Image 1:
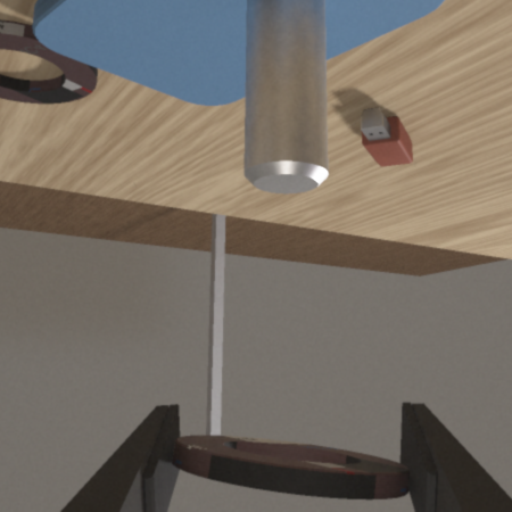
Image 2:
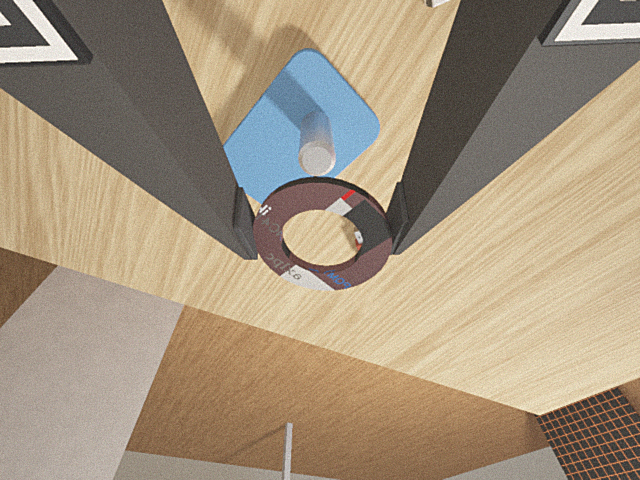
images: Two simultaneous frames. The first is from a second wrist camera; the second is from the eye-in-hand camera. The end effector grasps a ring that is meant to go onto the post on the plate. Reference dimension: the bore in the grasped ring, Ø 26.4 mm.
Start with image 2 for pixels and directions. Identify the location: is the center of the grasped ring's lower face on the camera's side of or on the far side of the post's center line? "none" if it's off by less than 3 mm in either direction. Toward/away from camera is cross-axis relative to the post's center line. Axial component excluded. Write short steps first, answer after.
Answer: Image 2: leading end at [322, 236], post at [317, 160]
Image 1: leading end at [292, 451], post at [286, 184]
Let g be the gap along the axis, d the offset away from image 2's camera, and s the offset to the right in image 2
s ≈ 1.2 mm
In image 2 it looks 24.0 mm out along the axis: 0.43 g + 0.9 d - 0.01 s = 24.0
In image 1 it looks 50.6 mm out along the axis: 0.95 g + 0.3 d = 50.6
Solving: g = 52.8 mm, d = 1.5 mm
Final answer: none

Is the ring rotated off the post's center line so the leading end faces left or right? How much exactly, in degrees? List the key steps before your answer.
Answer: Leading end at [322, 236]
10 mm back along its center line: [318, 257]
If it were straight, that would be at [323, 257]
The difference has a component of 4.3 px left
At about 3.3 px/mm, that's 4.3 / 3.3 = 1.3 mm
Its back end leans asin(1.3 / 10) = 7° that way, so its leading end points right
Final answer: right, 7°
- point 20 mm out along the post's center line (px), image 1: [286, 280]
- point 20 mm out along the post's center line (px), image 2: [317, 182]
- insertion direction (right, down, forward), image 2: [-0.02, -0.64, 0.77]
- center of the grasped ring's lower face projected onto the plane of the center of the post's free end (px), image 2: [319, 164]
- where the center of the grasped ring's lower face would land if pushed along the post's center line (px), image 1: [291, 187]
